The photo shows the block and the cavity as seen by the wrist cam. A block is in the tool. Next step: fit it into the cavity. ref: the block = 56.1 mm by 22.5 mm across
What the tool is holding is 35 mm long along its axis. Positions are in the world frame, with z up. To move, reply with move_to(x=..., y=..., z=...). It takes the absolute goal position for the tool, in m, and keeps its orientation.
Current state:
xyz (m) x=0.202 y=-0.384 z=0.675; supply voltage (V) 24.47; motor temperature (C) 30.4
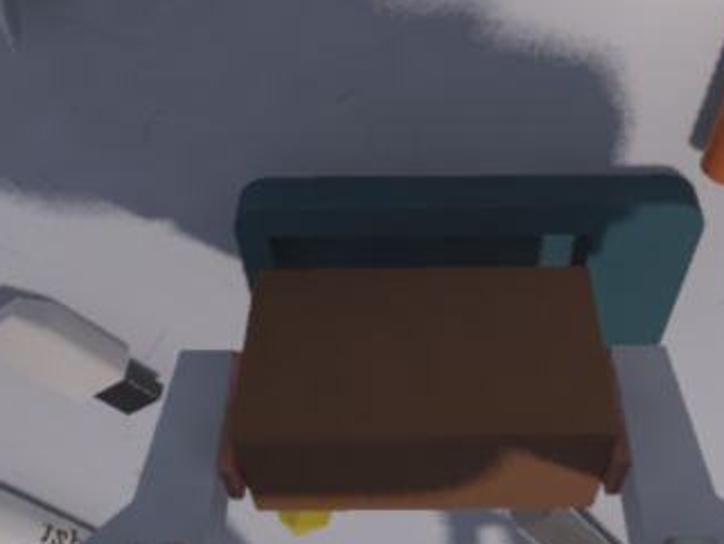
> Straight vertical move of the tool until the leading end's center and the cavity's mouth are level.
move_to(x=0.202, y=-0.384, z=0.665)

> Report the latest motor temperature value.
30.4 C
